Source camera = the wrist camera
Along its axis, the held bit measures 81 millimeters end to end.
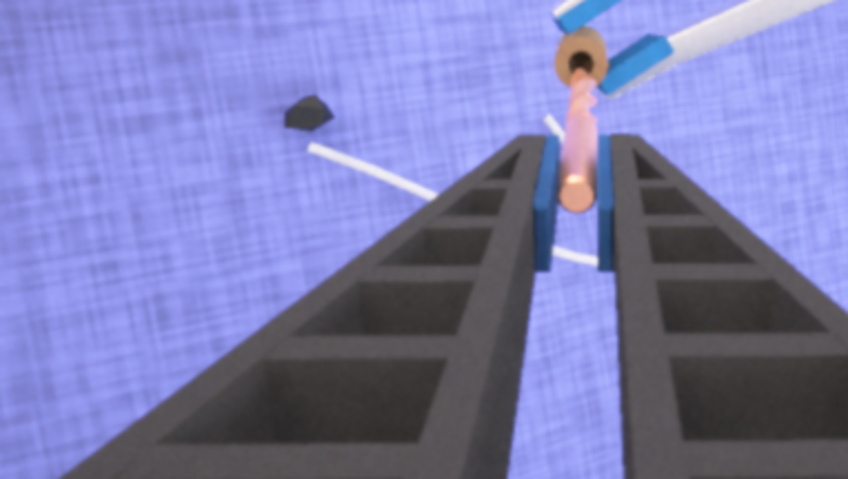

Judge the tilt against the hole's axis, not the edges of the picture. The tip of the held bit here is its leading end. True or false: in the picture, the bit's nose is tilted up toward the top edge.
True

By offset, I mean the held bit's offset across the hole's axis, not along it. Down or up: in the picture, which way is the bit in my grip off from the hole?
down

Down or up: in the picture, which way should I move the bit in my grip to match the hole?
up

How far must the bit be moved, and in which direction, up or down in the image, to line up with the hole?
3.9 mm up
